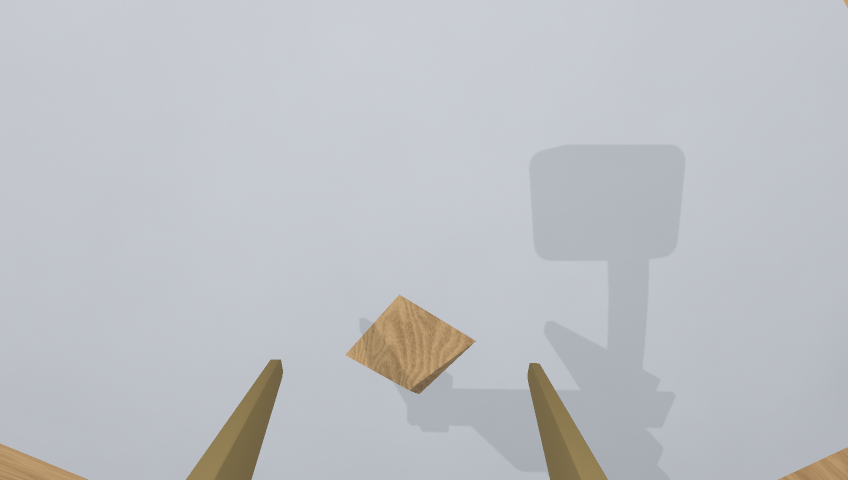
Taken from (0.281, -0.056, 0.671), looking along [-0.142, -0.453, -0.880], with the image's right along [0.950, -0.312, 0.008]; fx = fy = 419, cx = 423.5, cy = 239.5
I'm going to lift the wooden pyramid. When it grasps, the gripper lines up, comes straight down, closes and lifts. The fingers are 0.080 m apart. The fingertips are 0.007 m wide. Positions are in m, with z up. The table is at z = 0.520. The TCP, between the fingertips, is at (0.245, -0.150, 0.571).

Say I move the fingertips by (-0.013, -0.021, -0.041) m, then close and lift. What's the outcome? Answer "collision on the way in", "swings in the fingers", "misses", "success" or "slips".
slips
